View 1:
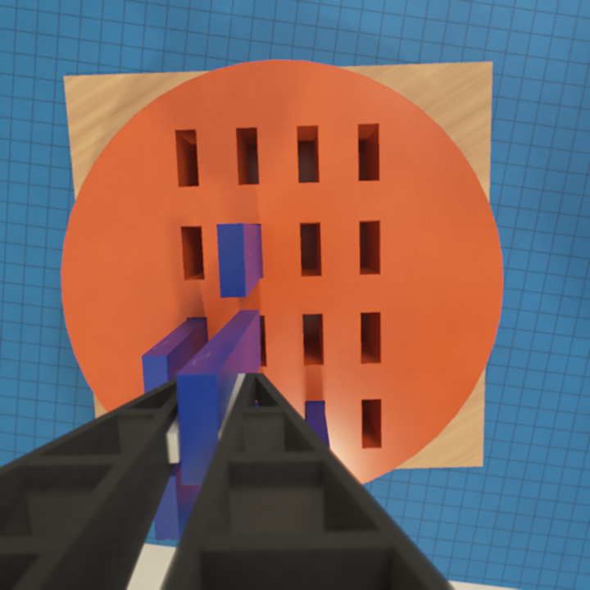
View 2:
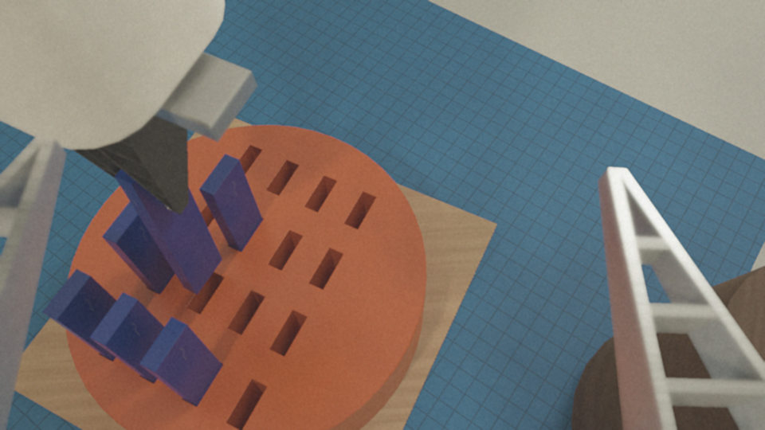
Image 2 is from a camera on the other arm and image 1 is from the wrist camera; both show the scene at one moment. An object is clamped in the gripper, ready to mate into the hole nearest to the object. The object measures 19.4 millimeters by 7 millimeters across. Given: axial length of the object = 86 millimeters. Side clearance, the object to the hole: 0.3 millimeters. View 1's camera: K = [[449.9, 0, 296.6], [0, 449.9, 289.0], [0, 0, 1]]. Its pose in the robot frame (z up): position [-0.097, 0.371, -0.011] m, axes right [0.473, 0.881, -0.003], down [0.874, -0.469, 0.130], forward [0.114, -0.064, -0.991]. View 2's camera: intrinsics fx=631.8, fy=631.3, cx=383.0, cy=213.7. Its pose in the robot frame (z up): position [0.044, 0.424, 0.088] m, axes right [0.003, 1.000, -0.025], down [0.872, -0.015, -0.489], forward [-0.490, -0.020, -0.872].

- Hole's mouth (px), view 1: (255, 341)
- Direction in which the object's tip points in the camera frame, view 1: [0.00, -0.08, 1.00]
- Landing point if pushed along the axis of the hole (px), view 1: (253, 330)
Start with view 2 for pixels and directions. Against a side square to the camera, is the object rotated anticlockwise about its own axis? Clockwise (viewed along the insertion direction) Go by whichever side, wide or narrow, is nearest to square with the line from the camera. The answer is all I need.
Yes
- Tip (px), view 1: (250, 336)
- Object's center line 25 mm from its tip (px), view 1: (242, 351)
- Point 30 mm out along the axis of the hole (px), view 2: (186, 264)
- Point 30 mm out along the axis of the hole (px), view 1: (246, 364)
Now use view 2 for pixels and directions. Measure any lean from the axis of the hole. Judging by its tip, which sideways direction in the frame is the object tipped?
Left
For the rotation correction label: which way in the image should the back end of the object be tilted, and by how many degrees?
Left, 2°
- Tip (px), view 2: (203, 273)
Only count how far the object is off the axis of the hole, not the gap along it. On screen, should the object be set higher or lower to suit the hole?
lower
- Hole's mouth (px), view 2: (205, 292)
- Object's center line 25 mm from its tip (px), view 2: (189, 246)
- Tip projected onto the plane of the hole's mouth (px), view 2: (210, 283)
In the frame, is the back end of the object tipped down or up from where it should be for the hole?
up
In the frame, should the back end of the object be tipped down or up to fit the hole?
down
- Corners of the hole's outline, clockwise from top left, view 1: (244, 316), (264, 315), (266, 366), (246, 367)
